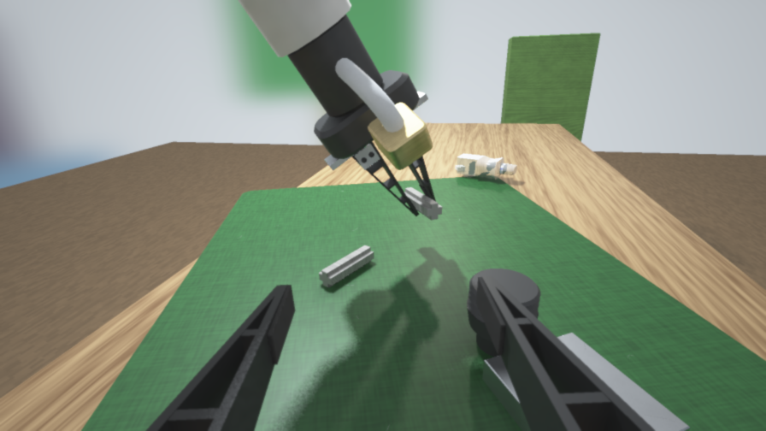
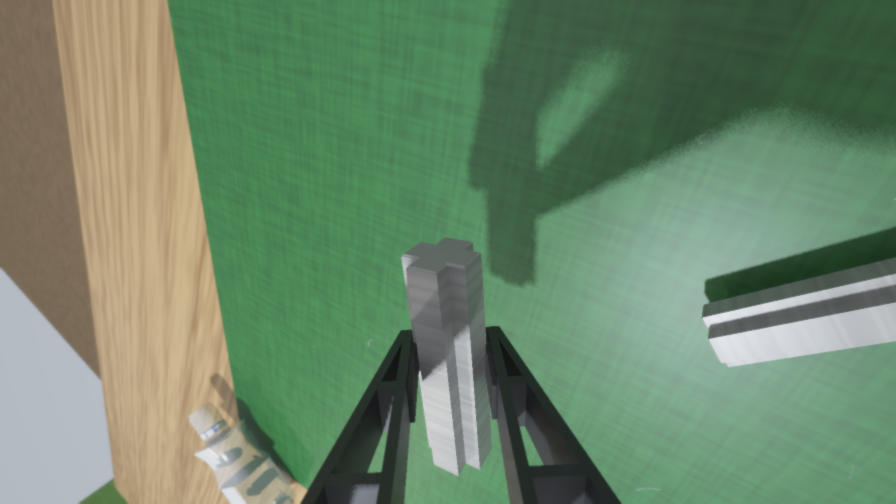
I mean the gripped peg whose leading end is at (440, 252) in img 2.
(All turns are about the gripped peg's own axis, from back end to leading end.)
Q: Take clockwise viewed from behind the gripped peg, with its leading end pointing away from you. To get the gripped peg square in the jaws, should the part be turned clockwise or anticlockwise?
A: Clockwise
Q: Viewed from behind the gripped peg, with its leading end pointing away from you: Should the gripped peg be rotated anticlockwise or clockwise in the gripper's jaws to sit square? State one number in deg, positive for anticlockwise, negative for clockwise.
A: -31
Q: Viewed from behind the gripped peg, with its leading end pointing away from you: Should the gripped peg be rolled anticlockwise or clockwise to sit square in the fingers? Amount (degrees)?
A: 31° clockwise
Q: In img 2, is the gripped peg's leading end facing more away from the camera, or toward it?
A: Toward
